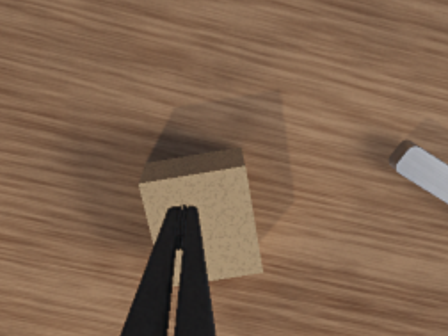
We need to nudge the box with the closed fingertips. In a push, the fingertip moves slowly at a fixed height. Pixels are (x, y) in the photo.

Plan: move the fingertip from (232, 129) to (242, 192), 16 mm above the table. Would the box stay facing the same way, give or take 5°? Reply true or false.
false
